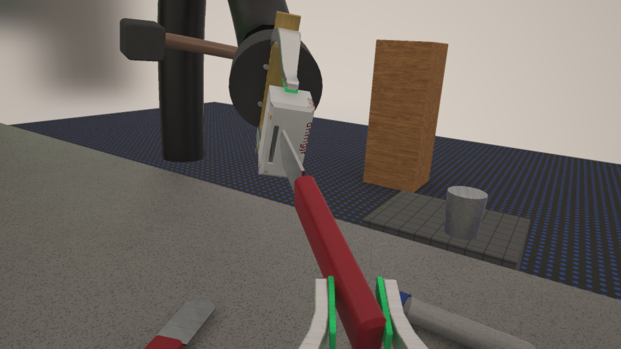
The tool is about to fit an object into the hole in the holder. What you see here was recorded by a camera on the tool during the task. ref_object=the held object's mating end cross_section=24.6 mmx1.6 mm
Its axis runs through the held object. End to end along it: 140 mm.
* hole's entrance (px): (273, 145)
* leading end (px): (280, 142)
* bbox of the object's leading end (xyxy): [279, 136, 281, 147]
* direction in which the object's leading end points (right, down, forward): [-0.28, -0.55, 0.78]
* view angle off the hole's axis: 27 degrees
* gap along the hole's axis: 11.3 mm
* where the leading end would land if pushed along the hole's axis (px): (279, 134)
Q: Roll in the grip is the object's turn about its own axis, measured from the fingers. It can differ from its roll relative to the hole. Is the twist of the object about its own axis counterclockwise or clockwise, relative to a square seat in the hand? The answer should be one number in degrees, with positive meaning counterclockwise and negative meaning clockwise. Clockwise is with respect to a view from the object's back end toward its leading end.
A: -1
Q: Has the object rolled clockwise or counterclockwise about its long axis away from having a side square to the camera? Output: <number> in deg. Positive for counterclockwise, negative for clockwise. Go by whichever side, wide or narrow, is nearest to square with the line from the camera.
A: -20
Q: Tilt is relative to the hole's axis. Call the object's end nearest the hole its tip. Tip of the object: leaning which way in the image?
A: Left
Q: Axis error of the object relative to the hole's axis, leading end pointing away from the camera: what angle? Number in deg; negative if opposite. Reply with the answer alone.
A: -4
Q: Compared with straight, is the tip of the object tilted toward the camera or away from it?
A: The tip is tilted 4° toward the camera.
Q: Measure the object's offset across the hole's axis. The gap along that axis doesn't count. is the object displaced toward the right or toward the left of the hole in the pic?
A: toward the right
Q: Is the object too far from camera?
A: No
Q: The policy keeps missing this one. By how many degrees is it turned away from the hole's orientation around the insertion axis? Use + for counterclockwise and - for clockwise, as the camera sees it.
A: 12°
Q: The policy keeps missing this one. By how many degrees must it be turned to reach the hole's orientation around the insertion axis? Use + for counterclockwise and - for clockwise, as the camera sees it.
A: -12°
